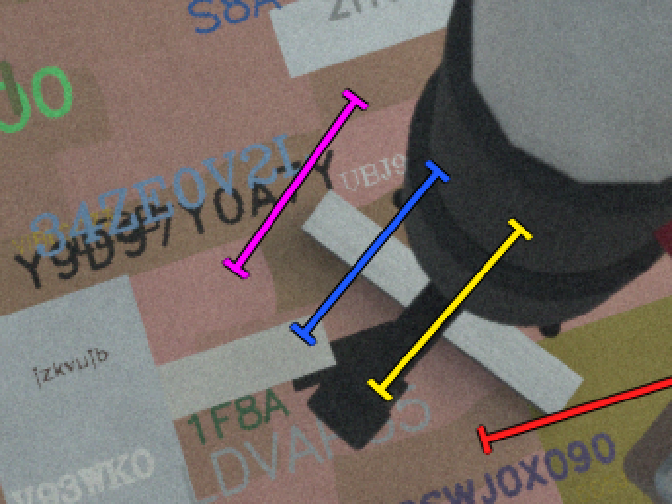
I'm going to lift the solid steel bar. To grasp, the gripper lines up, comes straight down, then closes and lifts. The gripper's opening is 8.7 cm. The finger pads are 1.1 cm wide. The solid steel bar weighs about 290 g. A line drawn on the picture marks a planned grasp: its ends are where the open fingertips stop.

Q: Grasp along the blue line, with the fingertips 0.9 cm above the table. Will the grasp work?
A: Yes.
